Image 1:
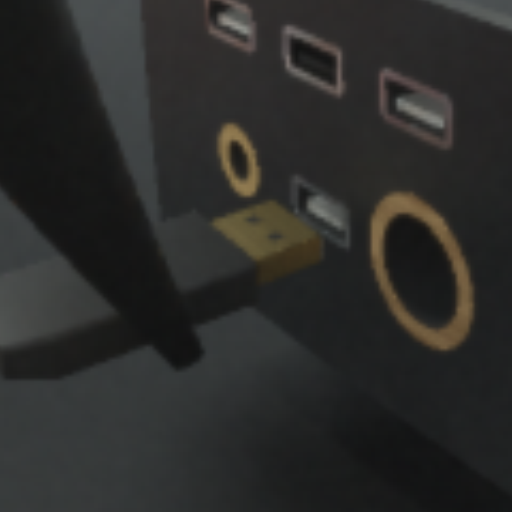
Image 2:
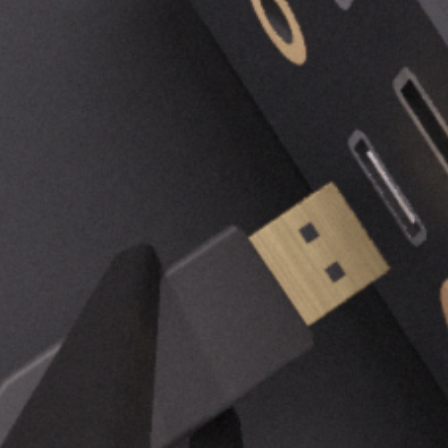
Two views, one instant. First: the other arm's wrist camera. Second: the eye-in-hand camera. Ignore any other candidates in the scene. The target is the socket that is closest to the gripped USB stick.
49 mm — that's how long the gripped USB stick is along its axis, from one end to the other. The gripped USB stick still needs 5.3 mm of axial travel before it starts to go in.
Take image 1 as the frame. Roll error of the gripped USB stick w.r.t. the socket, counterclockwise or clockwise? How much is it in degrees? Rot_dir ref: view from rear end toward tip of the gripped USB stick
Clockwise, 6°

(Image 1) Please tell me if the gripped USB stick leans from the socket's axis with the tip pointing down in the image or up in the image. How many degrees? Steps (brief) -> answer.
Tip at (297, 230)
30 mm back along its center line: (113, 296)
If it were straight, that would be at (109, 293)
The difference has a component of 4.6 px down in the image
At about 7.67 px/mm, that's 4.6 / 7.67 = 0.6 mm
Its rear end leans asin(0.6 / 30) = 1° that way, so its tip points up in the image
Final answer: Up, 1°

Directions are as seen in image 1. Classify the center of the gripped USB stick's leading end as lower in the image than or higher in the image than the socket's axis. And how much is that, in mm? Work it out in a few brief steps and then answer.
Tip at (297, 230), socket at (320, 211)
Gap along the axis ≈ 5.3 mm
Pushed straight in, it lands at (327, 219)
Its miss has a component of 10.0 px down in the image
Scale that way ≈ 6.9 px/mm
Offset = 10.0 / 6.9 = 1.4 mm
Final answer: Lower, 1.4 mm

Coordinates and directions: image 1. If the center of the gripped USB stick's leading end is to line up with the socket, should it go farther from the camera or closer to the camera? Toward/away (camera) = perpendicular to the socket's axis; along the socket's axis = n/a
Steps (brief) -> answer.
Image 1: tip at (297, 230), socket at (320, 211)
Image 2: tip at (357, 227), socket at (387, 188)
Let g be the gap along the axis, d the offset away from image 1's camera, and s the offset downward in image 1
s ≈ 1.4 mm
In image 1 it looks 4.0 mm out along the axis: 0.88 g + 0.48 d = 4.0
In image 2 it looks 2.0 mm across the axis (down is positive): -0.82 d + 0.57 s = 2.0
Solving: g = 5.3 mm, d = -1.5 mm
Final answer: Farther

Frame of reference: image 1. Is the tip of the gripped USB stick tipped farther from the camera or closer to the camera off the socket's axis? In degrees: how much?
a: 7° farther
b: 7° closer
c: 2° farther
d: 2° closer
c

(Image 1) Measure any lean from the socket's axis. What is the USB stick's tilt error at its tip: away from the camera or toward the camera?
The tip is off by 2° away from the camera.

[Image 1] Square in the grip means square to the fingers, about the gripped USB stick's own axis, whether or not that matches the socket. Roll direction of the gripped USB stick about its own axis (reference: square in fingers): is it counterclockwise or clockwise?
Counterclockwise
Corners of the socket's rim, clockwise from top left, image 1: (295, 181), (344, 210), (345, 242), (297, 212)
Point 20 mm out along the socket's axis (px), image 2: (242, 278)
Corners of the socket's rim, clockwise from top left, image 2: (361, 136), (422, 230), (412, 238), (353, 148)
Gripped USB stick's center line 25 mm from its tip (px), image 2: (178, 349)
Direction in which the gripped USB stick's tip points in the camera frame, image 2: [0.80, -0.56, 0.21]
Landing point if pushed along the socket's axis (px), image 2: (395, 203)

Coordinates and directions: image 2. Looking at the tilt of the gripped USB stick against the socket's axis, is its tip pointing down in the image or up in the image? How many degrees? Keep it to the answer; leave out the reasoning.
Up, 2°

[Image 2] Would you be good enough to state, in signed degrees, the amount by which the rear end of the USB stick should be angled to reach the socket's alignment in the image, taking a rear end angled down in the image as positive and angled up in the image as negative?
-2°
